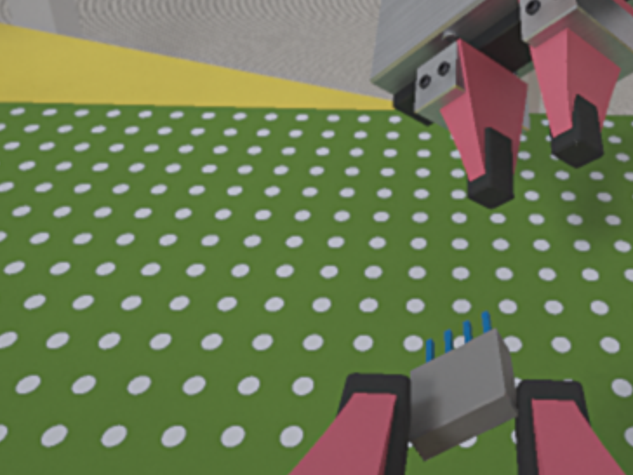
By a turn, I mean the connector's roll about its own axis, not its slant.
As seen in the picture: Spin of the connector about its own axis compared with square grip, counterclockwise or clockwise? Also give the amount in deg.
30° counterclockwise
